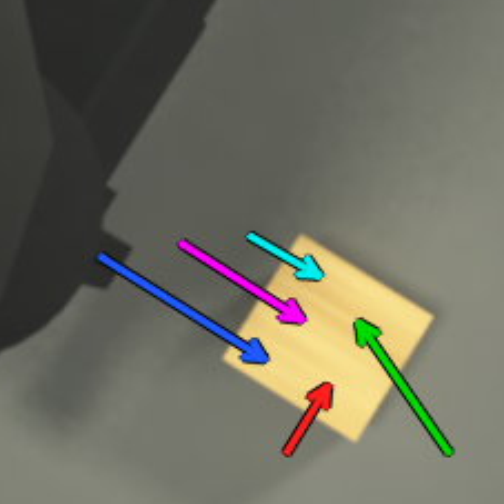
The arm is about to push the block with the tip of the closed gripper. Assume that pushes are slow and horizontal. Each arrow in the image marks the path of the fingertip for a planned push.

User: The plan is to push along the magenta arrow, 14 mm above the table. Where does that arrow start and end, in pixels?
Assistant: From (182, 243) to (301, 319)

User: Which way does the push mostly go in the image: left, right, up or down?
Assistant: right

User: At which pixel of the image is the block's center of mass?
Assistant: (330, 338)

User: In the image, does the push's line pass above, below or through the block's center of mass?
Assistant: Through it

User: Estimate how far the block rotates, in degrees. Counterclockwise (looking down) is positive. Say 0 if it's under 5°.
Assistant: 0
